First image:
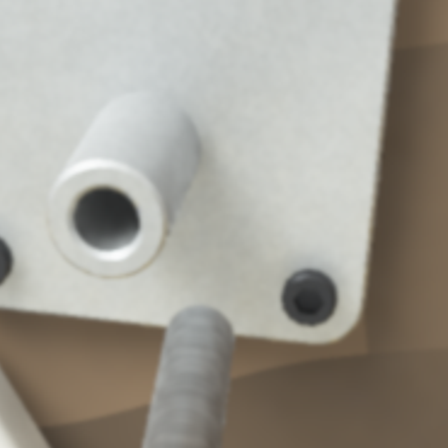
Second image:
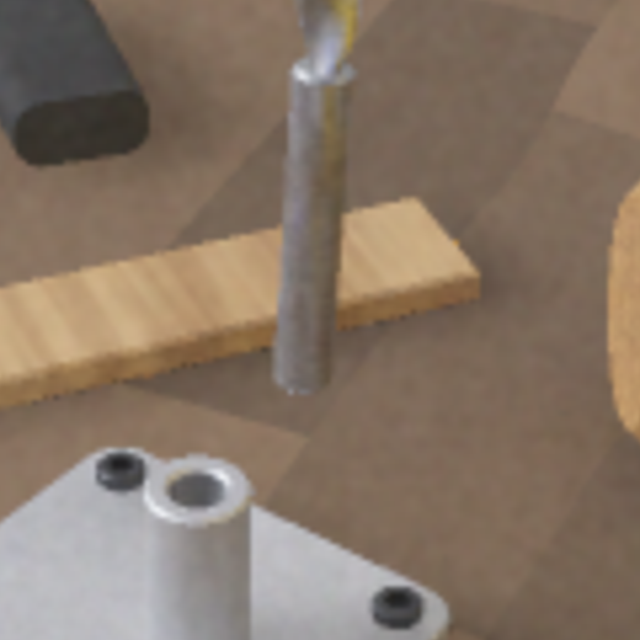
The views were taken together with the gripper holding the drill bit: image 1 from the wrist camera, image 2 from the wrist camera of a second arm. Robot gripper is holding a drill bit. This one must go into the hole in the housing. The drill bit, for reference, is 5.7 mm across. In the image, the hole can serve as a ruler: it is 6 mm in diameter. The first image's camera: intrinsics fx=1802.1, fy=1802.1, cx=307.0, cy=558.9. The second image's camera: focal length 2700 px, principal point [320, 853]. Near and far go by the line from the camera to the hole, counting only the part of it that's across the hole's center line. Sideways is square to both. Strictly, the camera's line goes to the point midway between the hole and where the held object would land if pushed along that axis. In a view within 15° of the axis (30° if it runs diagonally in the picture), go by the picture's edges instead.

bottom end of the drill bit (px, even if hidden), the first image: [200, 334]
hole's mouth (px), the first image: [105, 222]
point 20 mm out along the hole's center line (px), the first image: [57, 312]
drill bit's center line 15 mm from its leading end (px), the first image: [188, 412]
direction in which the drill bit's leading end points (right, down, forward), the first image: [0.01, -0.51, 0.86]
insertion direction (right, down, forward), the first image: [0.09, -0.51, 0.85]
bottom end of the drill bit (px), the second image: [302, 381]
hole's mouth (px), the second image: [197, 487]
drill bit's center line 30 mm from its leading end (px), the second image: [321, 95]
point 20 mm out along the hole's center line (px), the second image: [196, 317]
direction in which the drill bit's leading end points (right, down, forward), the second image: [-0.06, 0.75, 0.66]
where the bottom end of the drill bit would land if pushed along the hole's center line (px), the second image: [300, 459]
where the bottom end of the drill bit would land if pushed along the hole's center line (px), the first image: [215, 291]
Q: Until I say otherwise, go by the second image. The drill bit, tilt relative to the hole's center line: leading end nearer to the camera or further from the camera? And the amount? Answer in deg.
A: nearer, 4.2°
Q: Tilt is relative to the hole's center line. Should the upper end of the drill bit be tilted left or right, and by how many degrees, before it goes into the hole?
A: Left, 2.1 degrees
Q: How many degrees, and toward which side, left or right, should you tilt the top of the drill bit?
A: 2.1 degrees, left
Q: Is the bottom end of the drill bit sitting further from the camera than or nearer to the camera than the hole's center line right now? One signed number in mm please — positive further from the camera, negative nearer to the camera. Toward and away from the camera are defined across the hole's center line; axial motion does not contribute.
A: +5
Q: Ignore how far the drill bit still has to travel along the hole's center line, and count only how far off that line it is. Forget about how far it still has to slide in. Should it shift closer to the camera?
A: Yes
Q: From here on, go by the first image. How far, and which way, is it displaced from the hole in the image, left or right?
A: 11 mm right
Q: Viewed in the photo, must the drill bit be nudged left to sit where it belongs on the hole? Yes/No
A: Yes
